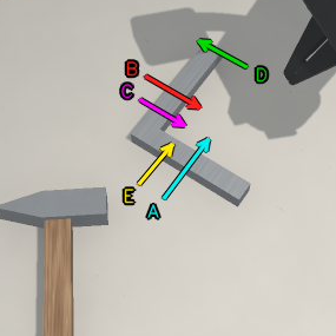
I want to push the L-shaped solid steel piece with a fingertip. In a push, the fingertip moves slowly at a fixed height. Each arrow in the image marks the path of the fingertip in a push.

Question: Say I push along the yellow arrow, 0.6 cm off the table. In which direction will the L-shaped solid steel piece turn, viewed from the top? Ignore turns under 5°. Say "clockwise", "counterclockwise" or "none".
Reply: none
